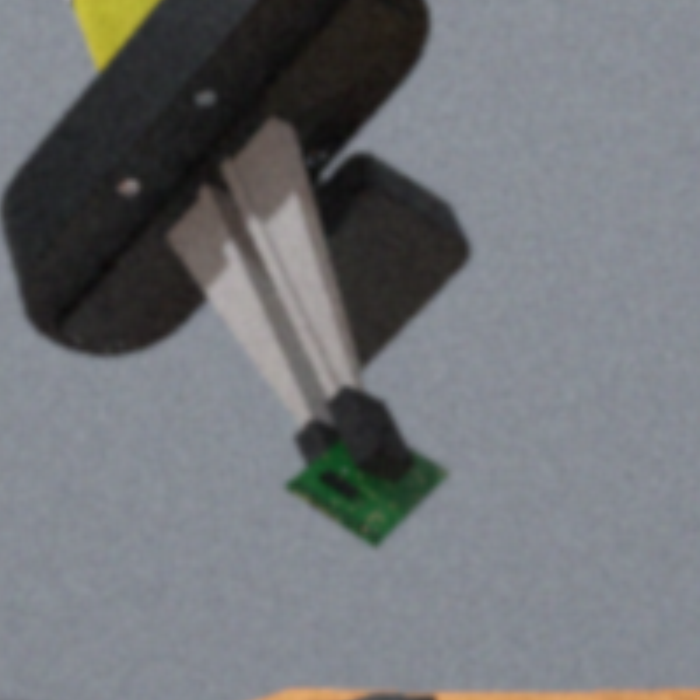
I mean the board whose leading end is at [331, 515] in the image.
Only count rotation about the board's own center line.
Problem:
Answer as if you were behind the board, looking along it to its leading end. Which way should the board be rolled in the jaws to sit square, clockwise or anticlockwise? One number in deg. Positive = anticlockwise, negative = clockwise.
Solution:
13
